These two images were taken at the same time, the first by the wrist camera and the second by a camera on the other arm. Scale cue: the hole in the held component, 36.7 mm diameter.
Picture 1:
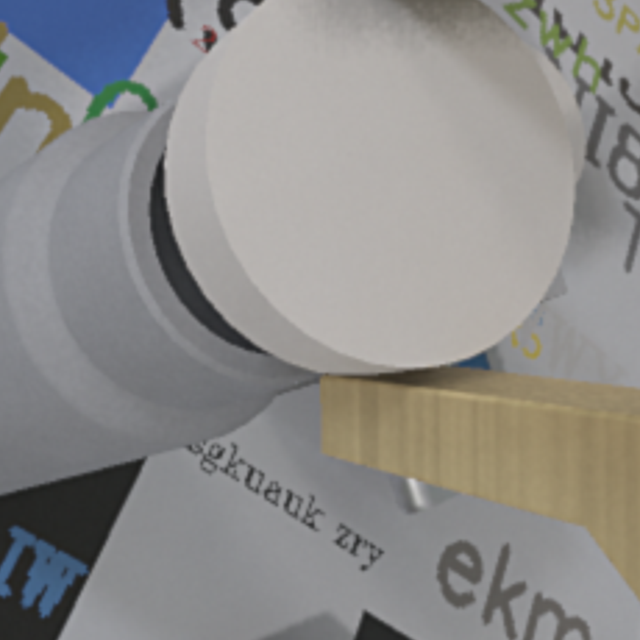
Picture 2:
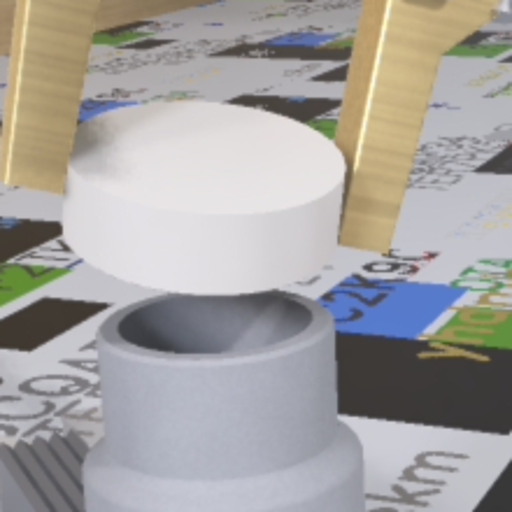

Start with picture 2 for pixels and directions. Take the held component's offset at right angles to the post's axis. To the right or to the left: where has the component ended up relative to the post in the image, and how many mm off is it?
To the left, 1 mm
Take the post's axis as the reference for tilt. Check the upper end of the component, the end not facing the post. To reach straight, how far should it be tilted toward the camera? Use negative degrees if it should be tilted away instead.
-12°
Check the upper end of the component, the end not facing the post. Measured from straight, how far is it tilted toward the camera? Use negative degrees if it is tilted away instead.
12°
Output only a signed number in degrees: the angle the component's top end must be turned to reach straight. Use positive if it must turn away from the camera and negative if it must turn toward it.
12
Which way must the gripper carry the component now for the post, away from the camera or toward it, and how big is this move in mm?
Toward the camera, 2 mm.
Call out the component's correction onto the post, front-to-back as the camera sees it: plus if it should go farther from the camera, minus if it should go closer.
-2 mm
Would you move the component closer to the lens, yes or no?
Yes
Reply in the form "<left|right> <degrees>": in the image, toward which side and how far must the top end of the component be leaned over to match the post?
left 7
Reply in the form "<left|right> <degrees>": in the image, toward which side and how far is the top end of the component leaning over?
right 7
